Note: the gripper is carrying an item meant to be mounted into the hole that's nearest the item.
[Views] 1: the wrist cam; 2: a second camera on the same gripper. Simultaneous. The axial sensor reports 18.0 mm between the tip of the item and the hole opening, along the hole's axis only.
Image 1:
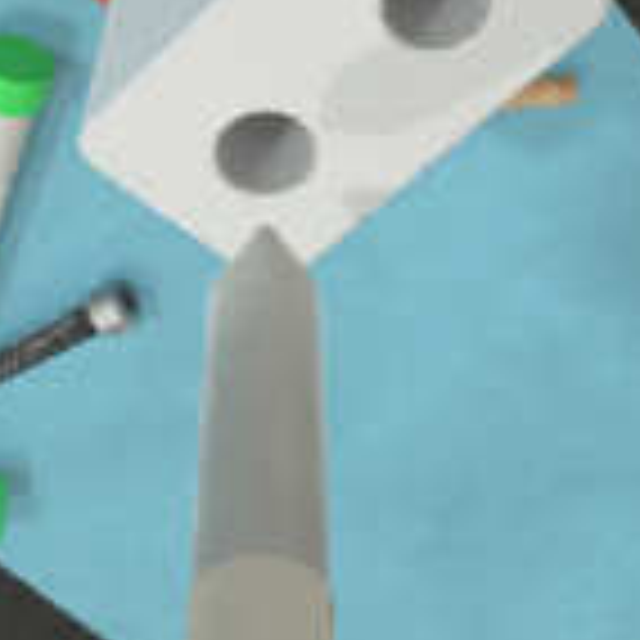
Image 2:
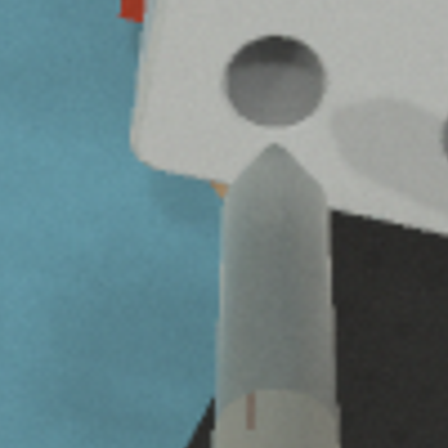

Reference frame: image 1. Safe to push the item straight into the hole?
Yes. It's lined up and straight, so slide it straight in.
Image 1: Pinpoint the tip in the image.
(266, 236)
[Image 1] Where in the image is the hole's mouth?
(266, 156)
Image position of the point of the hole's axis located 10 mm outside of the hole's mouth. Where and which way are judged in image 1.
(266, 198)
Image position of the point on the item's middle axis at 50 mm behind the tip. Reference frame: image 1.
(261, 544)
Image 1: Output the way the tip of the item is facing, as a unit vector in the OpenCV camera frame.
[-0.02, -0.52, 0.86]
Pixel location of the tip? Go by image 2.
(275, 155)
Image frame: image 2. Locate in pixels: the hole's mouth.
(275, 86)
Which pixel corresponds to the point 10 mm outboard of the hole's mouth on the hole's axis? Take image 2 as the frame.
(275, 123)
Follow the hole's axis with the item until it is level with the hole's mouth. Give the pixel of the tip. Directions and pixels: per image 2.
(275, 87)
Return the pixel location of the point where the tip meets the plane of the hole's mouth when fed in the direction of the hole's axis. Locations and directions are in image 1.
(267, 157)
